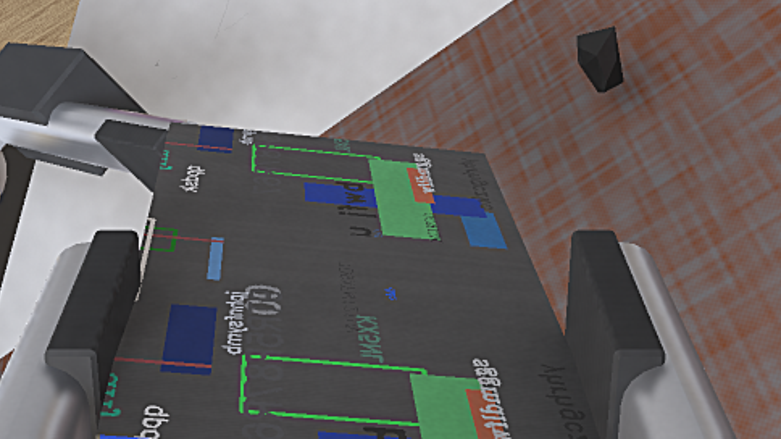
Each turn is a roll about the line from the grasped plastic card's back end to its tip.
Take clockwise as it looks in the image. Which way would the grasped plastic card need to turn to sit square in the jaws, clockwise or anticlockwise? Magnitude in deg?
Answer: anticlockwise, 8 deg

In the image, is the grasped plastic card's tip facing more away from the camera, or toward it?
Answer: away
